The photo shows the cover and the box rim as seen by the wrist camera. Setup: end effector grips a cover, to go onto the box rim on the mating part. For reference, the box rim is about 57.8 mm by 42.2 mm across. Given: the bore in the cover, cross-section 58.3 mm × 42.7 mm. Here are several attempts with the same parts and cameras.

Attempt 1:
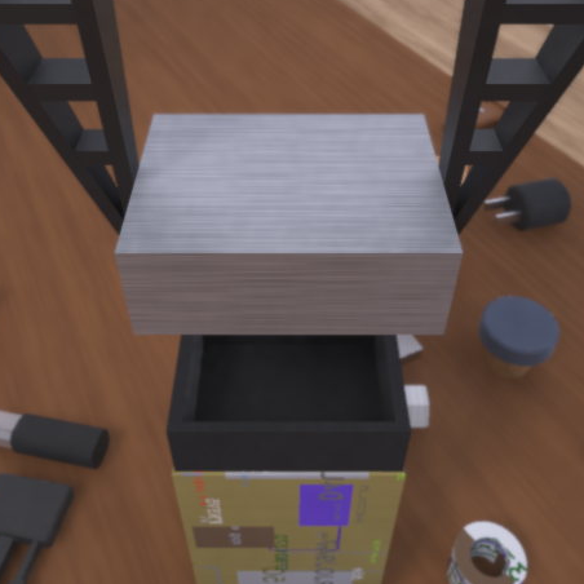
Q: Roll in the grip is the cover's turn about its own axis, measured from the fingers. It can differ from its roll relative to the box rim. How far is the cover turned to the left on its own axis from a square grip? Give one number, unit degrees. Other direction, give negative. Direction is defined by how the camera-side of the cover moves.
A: 0

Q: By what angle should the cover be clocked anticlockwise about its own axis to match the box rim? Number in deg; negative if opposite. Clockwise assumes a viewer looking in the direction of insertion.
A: 0

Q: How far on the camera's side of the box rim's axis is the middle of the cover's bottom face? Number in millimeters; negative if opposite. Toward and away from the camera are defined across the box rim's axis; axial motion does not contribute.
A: 0

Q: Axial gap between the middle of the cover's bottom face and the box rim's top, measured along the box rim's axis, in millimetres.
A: 37 mm

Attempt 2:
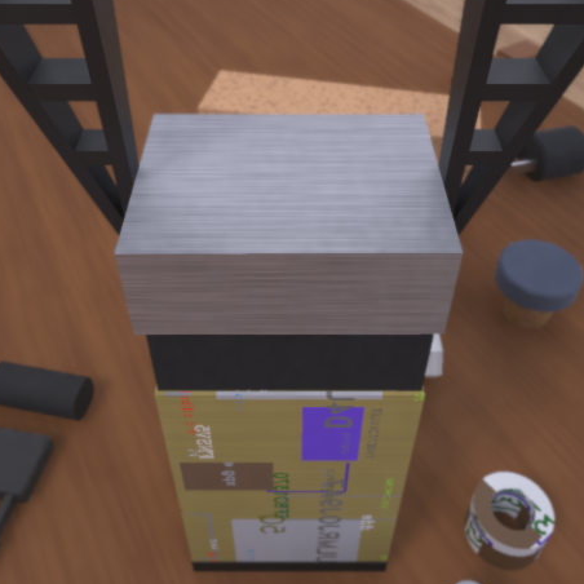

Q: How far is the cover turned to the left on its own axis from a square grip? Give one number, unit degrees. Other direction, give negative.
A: 0

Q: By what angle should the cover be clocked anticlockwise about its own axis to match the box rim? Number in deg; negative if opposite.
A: 0

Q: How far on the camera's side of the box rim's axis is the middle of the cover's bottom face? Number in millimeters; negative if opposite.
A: 0

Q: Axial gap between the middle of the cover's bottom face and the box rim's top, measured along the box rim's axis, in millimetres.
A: 2 mm

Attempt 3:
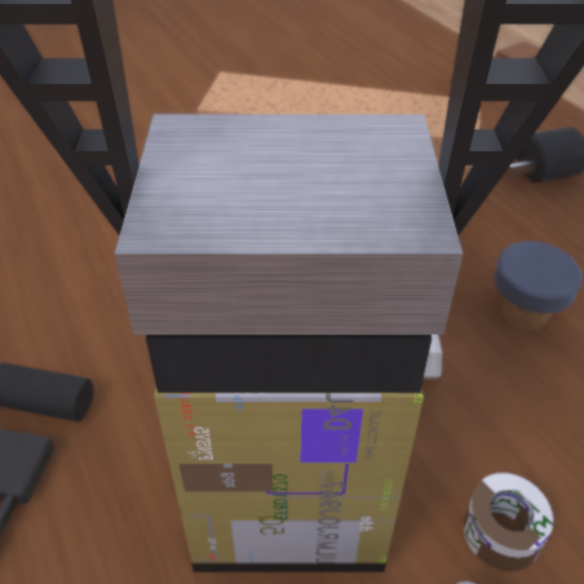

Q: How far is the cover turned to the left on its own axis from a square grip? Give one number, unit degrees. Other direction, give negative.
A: 0

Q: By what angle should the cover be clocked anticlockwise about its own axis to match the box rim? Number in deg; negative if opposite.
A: 0

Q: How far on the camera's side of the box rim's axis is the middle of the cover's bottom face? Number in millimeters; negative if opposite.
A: 0

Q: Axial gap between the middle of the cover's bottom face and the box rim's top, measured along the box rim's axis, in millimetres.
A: 3 mm

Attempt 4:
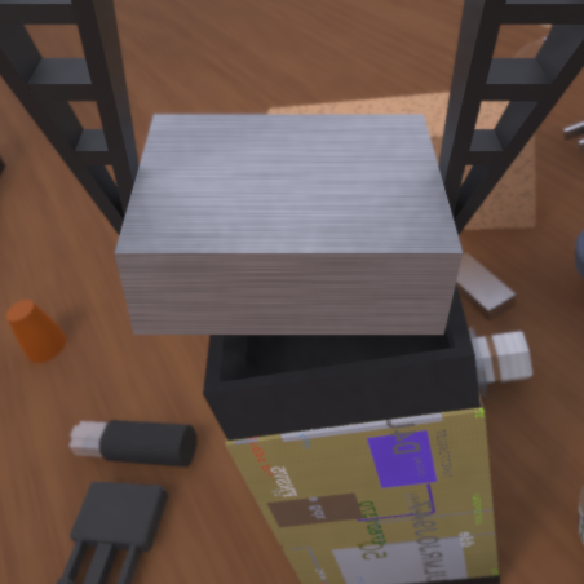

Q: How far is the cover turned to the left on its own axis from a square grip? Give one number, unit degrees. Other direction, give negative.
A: 0

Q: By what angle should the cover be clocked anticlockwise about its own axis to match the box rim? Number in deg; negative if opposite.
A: 0

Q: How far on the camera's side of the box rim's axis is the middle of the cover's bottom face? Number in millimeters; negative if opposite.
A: -3

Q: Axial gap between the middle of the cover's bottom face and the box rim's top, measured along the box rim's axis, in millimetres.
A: 15 mm

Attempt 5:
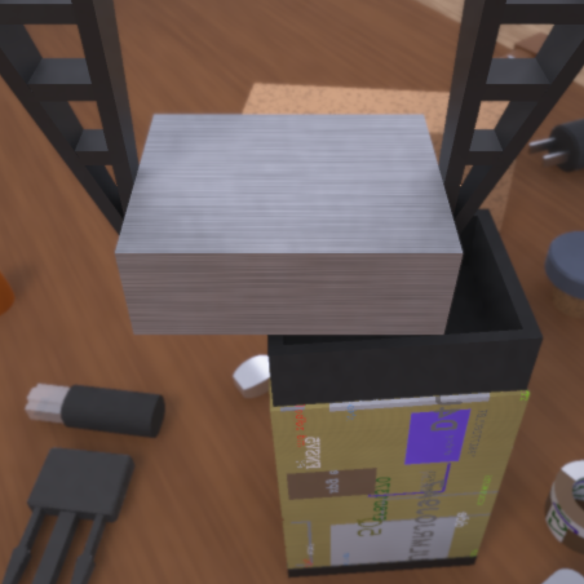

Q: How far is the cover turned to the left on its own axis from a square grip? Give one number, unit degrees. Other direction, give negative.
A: 0

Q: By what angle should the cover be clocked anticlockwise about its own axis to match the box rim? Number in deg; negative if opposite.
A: 3

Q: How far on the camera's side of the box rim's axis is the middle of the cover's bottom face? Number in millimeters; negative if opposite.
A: 3

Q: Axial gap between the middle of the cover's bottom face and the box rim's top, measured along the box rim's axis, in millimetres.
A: 9 mm

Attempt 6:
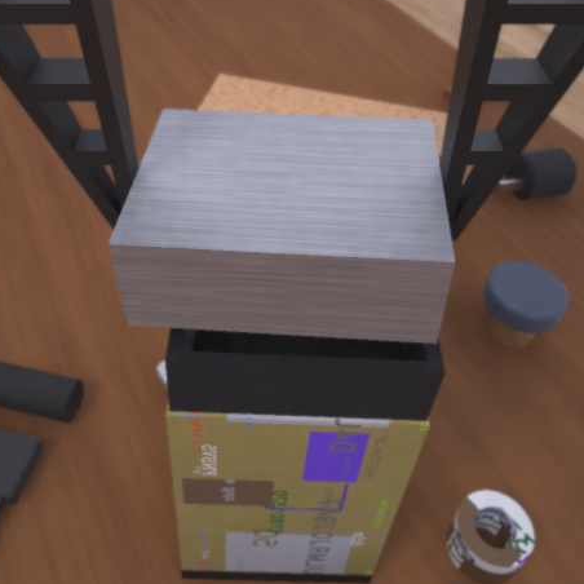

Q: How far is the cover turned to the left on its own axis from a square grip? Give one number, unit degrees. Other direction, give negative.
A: 4

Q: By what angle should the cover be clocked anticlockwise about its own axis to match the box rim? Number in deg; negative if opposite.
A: 4

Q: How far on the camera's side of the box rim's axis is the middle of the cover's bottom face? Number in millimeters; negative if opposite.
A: -2

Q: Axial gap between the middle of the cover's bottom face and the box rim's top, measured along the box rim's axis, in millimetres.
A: 8 mm

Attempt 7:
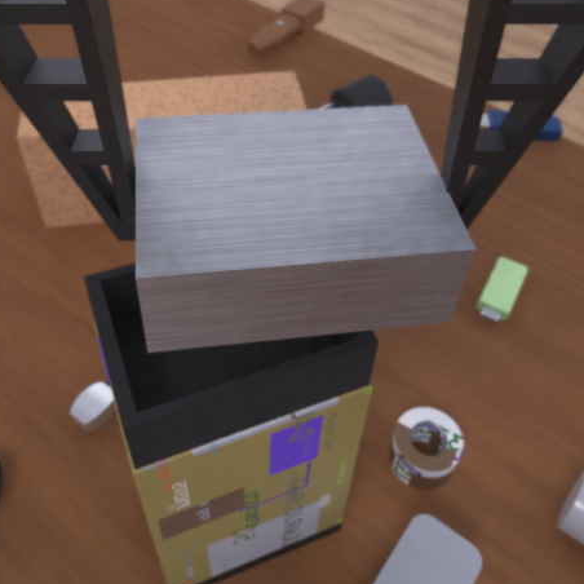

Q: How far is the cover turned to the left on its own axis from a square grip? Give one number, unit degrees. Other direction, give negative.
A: -9

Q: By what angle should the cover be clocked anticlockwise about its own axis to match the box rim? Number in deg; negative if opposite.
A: 13

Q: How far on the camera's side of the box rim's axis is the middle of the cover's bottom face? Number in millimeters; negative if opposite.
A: -4

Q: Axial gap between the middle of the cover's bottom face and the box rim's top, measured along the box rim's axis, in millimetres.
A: 14 mm

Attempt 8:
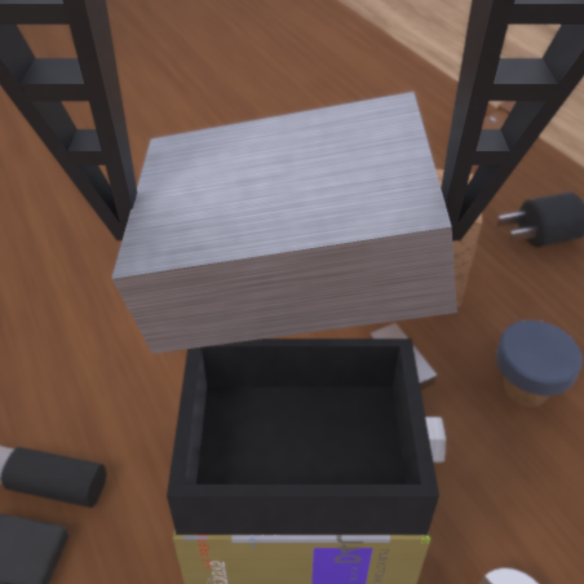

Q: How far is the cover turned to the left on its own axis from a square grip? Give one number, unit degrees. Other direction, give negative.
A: 0

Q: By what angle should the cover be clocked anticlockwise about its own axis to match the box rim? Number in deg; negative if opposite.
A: 0

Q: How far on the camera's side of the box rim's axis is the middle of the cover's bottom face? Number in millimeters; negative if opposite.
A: -18

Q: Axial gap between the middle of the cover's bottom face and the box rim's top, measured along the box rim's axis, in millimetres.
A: 33 mm
